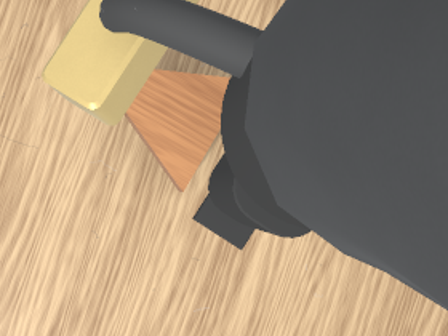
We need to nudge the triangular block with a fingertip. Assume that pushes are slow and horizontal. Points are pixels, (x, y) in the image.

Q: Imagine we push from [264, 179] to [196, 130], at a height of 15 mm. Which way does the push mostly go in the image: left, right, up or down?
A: left

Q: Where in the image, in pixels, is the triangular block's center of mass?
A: [172, 113]

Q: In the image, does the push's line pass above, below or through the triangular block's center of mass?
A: Through it

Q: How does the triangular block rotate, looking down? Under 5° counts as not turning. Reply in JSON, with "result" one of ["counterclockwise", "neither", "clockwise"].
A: {"result": "neither"}
